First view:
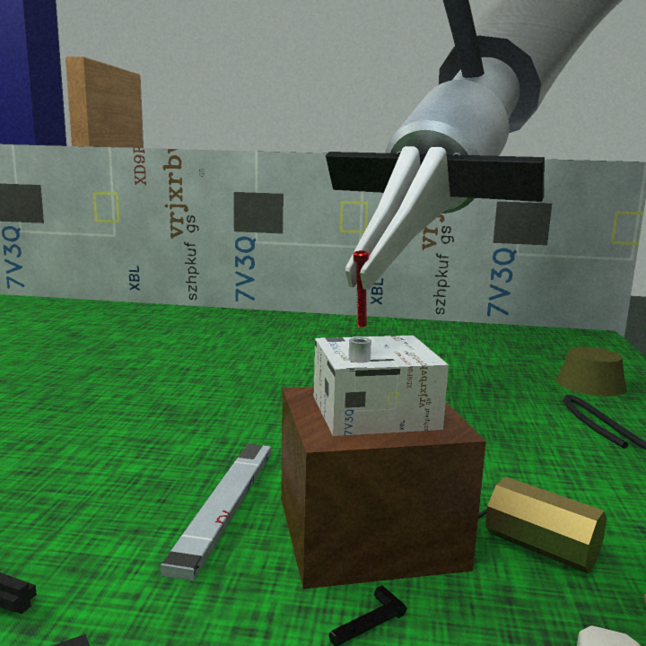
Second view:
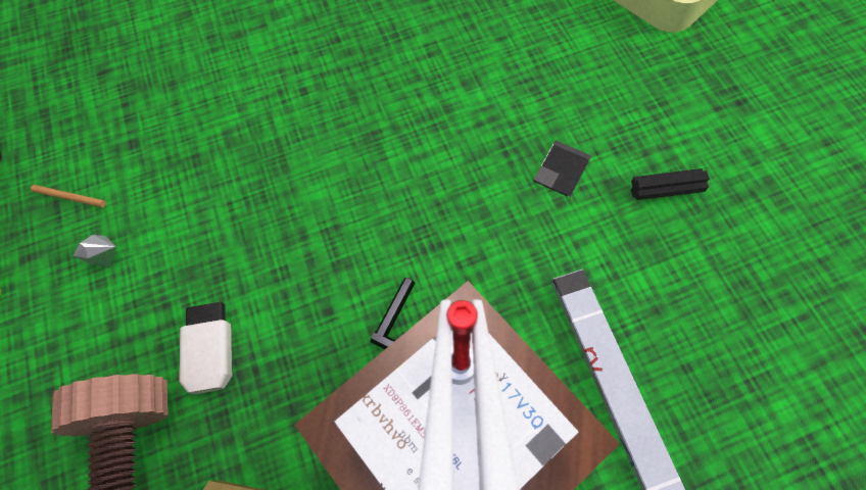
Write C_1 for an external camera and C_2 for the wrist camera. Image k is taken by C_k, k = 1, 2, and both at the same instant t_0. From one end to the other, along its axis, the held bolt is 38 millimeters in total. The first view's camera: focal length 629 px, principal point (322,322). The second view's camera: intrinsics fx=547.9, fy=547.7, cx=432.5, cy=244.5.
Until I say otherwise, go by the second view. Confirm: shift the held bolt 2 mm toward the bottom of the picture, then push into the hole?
No. That move goes the wrong way. Swing the held bolt's upper end 8° toward the bottom of the picture, pivoting on its tip. Move the held bolt 2 mm toward the top of the picture. Then push it straight in.
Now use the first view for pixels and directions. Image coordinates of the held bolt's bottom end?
(362,325)
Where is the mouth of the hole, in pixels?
(360,340)
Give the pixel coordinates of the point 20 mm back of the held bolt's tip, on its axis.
(361,287)
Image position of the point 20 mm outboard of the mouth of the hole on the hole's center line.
(362,301)
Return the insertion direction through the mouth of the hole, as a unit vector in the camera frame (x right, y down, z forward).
[-0.03, 0.97, 0.26]
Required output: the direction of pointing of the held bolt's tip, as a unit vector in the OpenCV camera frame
[0.03, 0.93, 0.37]
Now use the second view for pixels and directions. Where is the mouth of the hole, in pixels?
(459,362)
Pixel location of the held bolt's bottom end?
(461,363)
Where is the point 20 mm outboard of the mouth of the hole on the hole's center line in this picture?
(460,348)
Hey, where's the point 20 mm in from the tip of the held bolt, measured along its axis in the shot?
(461,339)
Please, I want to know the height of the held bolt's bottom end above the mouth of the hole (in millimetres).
7
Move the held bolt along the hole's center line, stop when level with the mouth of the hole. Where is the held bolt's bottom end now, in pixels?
(460,367)
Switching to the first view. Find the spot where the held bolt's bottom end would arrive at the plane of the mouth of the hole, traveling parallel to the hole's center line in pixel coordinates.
(361,339)
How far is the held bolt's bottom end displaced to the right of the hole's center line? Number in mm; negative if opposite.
1
